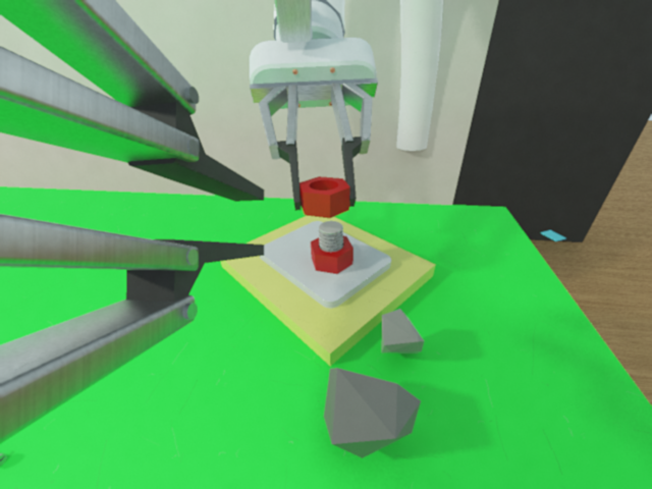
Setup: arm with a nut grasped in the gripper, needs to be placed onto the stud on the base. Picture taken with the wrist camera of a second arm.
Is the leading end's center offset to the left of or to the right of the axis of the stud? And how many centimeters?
left, 0.5 cm
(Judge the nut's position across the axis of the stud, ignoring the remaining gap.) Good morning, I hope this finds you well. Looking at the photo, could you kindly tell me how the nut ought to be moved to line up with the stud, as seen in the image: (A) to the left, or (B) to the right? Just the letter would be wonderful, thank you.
B
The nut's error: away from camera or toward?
Toward the camera.
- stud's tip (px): [330, 226]
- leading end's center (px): [324, 207]
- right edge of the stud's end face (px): [342, 226]
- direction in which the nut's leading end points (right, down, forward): [0.03, 0.85, 0.53]
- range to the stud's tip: 28.1 cm
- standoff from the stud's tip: 2.6 cm
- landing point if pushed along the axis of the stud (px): [325, 232]
